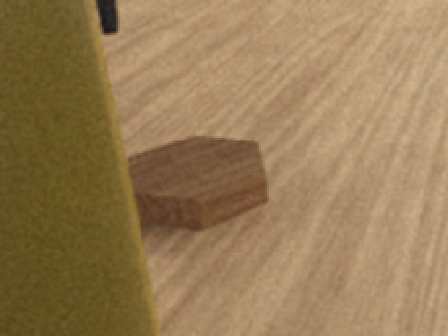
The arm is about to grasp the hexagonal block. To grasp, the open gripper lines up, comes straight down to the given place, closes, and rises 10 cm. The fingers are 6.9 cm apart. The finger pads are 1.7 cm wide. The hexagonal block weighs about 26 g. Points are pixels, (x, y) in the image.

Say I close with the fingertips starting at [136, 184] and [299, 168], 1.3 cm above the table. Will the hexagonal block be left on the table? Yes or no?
Yes
